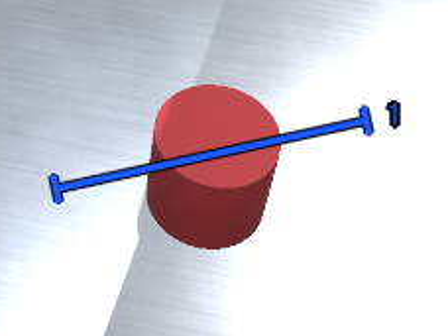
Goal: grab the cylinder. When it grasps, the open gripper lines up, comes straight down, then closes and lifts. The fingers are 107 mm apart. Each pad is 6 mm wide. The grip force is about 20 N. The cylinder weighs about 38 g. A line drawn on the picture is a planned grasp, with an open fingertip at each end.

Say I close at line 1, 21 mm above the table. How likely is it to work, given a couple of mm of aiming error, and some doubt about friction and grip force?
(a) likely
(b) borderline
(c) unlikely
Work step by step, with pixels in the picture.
Open fingertips: [56, 188] and [366, 120]
Way in: clear.
The fingers overlap it by 13 mm from their tips.
Width at the pads: 39 mm
Once gripped, the pads press on it head-on.
Weight: about 38 g
Center of mass: [211, 166], 2 mm horizontally from the middle of where it's gripped
The pads can hold that.
Answer: a
